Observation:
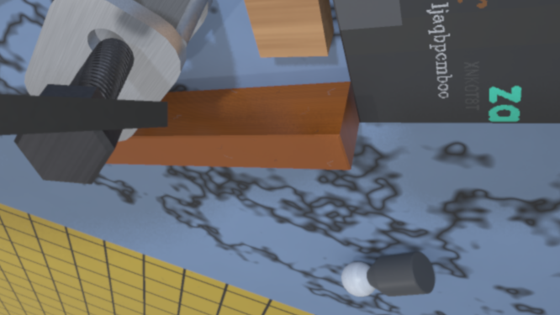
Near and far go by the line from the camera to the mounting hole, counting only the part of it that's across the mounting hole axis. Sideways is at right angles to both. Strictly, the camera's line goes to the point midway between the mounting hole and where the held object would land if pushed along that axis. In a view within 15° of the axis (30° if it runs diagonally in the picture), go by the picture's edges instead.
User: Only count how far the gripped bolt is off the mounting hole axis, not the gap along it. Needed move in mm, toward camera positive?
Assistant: -5.2 mm
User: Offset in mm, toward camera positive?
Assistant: 5.2 mm
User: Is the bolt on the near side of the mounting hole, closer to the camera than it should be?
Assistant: Yes
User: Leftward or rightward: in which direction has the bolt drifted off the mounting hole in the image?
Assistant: Rightward
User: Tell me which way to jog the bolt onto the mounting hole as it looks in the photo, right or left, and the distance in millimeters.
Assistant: Left, 2.9 millimeters
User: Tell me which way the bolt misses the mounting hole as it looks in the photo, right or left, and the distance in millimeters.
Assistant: Right, 2.9 millimeters
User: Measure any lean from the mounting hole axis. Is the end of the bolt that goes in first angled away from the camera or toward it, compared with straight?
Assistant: away
